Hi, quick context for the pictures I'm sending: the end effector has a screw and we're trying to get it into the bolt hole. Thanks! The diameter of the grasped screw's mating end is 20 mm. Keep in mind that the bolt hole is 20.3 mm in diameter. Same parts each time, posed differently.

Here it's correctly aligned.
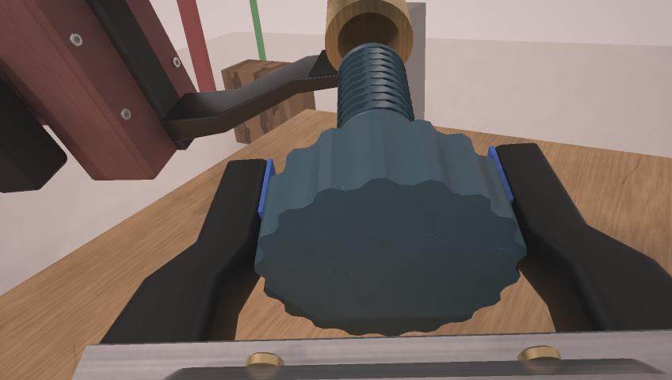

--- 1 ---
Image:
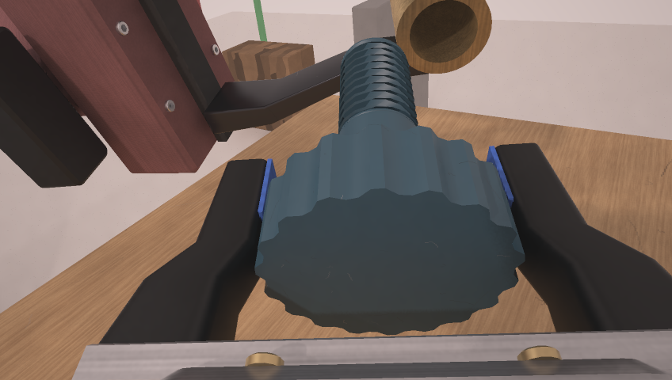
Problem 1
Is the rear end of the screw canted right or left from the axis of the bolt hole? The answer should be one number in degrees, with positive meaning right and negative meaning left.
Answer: -1
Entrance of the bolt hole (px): (443, 33)
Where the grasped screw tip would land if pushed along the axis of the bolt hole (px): (372, 44)

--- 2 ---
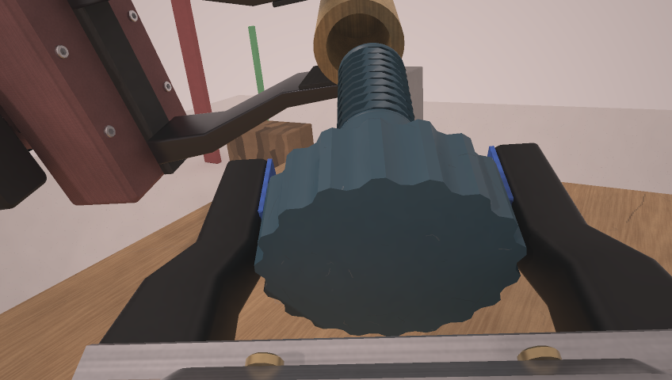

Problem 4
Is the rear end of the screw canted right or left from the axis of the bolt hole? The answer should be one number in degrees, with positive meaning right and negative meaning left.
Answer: -1
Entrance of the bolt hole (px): (358, 47)
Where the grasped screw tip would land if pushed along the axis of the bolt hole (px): (369, 56)

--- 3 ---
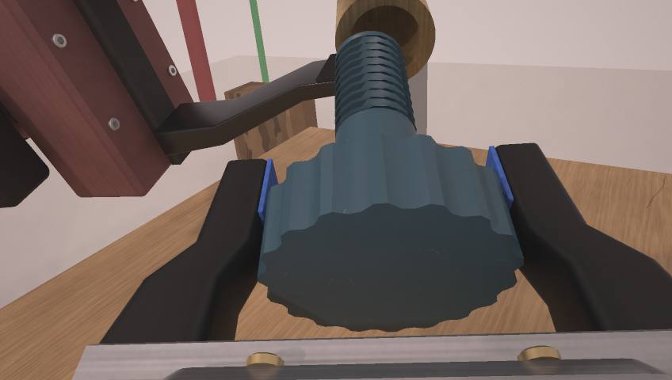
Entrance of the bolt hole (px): (384, 41)
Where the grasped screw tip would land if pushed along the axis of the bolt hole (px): (368, 55)

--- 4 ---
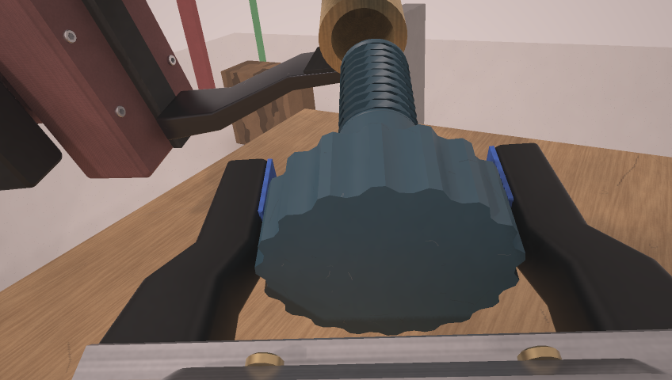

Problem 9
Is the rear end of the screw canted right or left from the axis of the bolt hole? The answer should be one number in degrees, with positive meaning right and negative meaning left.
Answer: -1
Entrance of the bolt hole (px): (362, 39)
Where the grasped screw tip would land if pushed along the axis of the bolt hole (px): (371, 38)
